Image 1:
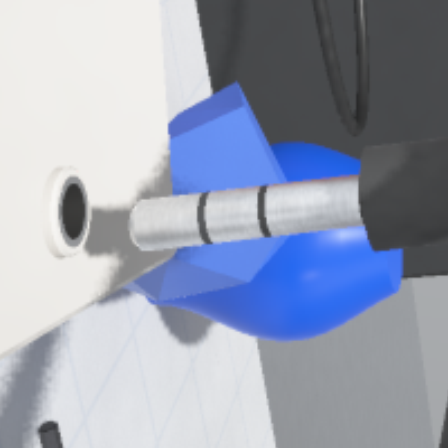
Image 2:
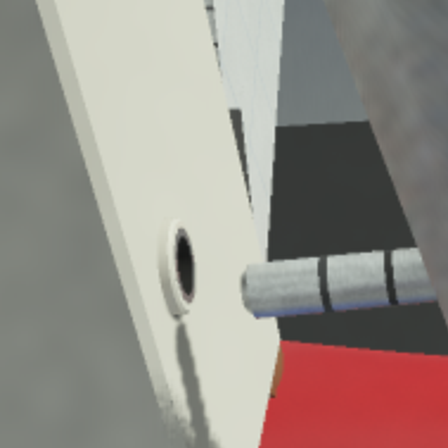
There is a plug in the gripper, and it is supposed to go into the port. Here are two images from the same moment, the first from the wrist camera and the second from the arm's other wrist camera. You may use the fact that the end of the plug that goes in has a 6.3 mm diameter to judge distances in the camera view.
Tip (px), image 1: (136, 226)
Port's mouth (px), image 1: (73, 211)
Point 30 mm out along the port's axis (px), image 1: (312, 190)
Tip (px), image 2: (245, 292)
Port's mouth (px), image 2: (185, 265)
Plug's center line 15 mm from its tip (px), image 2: (375, 279)
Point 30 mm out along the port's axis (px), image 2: (444, 249)
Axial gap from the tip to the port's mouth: 6.9 mm
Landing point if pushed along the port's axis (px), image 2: (185, 296)
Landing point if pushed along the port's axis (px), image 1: (82, 230)
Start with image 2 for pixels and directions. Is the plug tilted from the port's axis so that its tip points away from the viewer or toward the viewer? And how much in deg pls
1° toward
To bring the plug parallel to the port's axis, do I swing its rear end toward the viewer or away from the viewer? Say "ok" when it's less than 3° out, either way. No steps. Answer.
ok
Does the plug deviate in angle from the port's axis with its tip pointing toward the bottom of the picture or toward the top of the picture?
Down
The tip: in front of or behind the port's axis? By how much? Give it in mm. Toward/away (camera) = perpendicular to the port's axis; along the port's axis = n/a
1.1 mm in front
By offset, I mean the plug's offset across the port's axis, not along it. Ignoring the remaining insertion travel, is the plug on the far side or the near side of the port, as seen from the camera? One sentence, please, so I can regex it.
It is on the near side.
